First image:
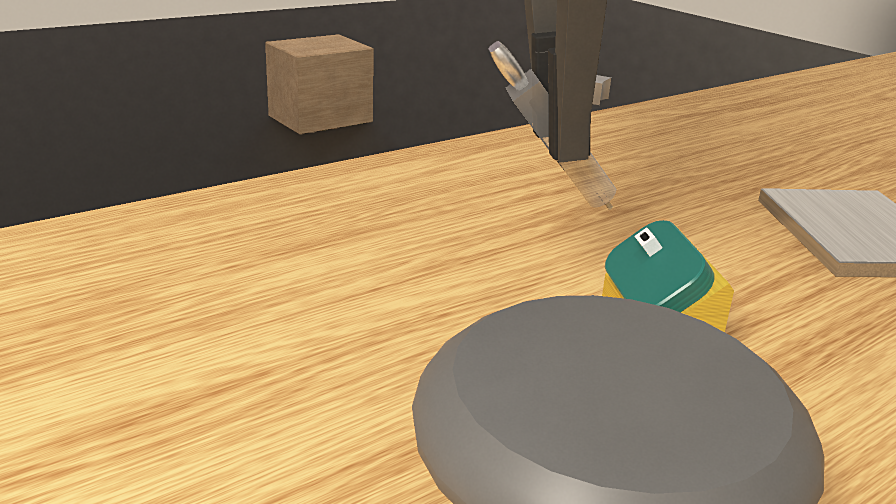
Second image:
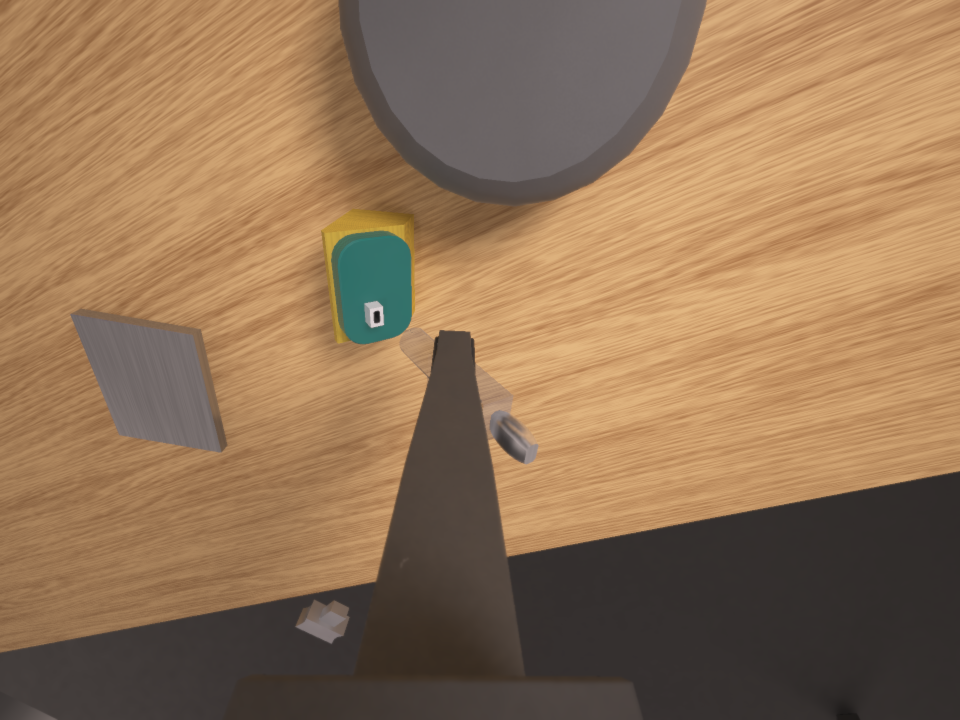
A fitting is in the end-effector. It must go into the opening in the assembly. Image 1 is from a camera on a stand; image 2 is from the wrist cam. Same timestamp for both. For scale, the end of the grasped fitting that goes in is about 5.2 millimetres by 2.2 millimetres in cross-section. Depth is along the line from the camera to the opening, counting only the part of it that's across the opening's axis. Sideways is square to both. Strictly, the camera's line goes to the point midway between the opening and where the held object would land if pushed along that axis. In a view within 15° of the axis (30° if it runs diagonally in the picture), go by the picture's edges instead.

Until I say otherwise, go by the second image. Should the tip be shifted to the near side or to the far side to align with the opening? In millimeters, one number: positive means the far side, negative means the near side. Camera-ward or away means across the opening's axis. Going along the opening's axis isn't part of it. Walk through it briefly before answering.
The second image: tip at x=407, y=335, opening at x=376, y=317
The first image: tip at x=609, y=206, opening at x=644, y=236
Let g be the gap along the axis, d the offset away from the second image's camera, and s the offset downward in the second image
s ≈ -3.4 mm
In the second image it looks 13.6 mm out along the axis: 0.56 g + 0.83 d + 0.01 s = 13.6
In the first image it looks 17.3 mm out along the axis: 0.83 g + 0.43 d + 0.35 s = 17.3
Solving: g = 21.2 mm, d = 2.1 mm
=> -2.1

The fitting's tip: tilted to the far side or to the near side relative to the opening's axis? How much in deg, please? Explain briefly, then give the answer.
Tip at x=407, y=335
50 mm back along its center line: x=475, y=400
If it were straight, that would be at x=475, y=400
The difference has a component of 0.0 px to the near side
At about 1.93 px/mm, that's 0.0 / 1.93 = 0.0 mm
Its back end leans asin(0.0 / 50) = 0° that way
=> 0°
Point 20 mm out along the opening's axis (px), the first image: x=619, y=201
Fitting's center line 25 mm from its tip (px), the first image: x=575, y=159
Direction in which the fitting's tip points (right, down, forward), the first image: [0.59, 0.68, 0.44]
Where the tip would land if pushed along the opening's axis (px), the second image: x=385, y=314
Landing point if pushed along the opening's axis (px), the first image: x=636, y=242

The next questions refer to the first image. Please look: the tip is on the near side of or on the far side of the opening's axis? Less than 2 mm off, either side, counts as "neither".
neither
